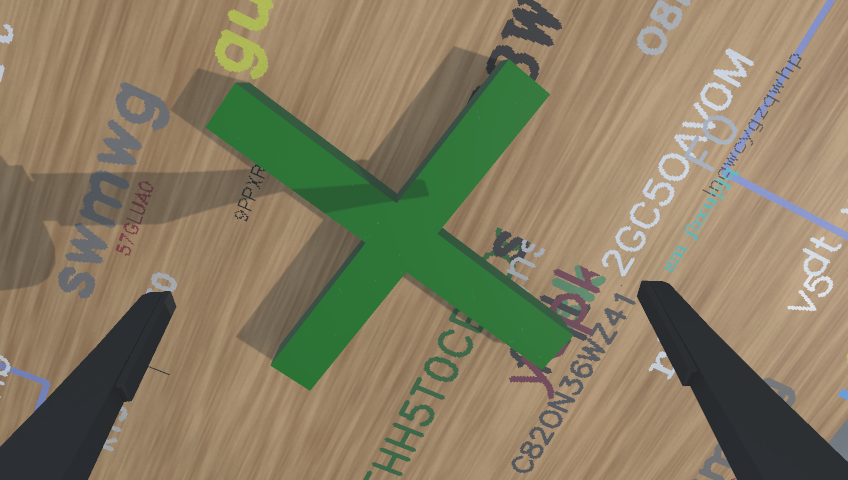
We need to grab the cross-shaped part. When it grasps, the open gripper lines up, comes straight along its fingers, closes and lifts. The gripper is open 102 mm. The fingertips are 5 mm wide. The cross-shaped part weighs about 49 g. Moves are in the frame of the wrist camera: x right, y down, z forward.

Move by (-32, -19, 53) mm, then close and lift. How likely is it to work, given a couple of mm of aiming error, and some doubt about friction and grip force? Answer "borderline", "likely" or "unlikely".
likely
